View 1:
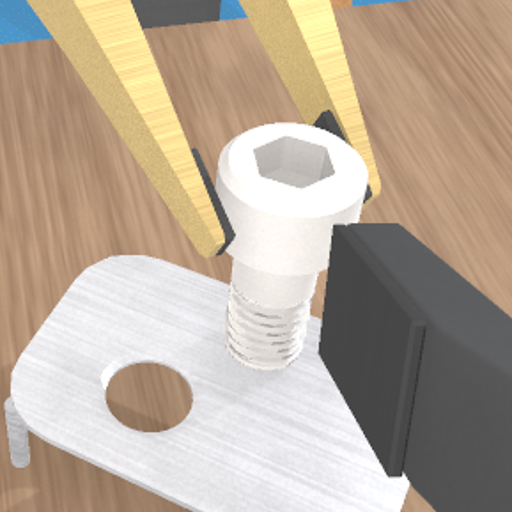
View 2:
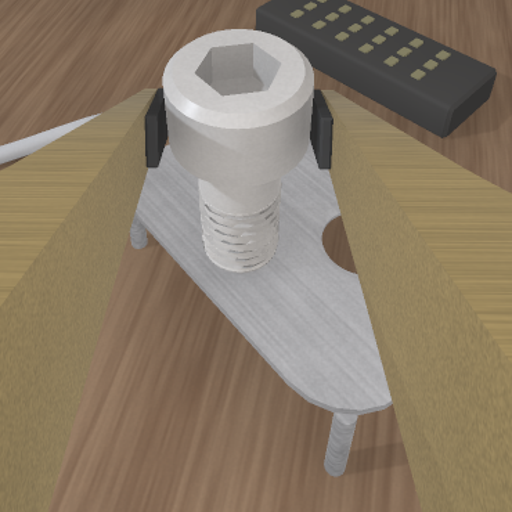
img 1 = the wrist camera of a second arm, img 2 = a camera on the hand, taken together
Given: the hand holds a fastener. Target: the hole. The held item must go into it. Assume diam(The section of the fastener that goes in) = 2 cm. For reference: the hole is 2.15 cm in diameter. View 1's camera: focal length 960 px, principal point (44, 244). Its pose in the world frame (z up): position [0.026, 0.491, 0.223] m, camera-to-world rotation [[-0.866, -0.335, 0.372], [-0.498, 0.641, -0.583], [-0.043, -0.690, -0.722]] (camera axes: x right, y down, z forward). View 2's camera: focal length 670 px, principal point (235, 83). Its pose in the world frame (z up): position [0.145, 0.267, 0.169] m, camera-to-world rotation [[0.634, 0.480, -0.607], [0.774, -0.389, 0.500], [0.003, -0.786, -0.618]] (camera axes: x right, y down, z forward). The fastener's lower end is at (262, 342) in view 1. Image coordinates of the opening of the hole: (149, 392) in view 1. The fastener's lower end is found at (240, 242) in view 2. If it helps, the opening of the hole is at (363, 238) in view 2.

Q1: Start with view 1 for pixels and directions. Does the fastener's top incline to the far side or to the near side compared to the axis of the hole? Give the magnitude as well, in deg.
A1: 3 degrees to the far side

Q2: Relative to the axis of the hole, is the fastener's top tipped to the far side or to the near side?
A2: Far side

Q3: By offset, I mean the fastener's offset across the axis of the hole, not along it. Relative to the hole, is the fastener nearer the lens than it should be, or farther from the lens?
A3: Farther

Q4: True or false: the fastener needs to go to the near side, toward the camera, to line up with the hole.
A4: True

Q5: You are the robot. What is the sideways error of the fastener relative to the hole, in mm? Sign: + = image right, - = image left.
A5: +25.7 mm

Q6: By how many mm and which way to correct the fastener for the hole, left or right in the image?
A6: 25.7 mm left

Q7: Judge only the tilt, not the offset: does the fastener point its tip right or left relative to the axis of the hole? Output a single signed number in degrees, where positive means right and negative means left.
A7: +1

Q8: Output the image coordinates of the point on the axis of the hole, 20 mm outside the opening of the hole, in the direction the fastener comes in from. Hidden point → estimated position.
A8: (152, 342)

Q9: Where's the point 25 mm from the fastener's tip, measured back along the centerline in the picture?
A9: (274, 272)

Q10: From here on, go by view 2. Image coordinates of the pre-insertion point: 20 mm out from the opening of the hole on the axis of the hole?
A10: (372, 186)

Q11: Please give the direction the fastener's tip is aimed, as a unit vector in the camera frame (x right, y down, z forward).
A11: [0.01, 0.76, 0.65]

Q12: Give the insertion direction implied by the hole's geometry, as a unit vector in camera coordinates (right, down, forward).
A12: [0.00, 0.79, 0.62]

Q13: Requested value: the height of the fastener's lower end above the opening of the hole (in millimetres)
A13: 1.3

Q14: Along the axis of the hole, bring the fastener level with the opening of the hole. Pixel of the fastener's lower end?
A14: (240, 245)

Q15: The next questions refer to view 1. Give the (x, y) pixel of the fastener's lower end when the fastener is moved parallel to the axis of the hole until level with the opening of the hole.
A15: (261, 345)
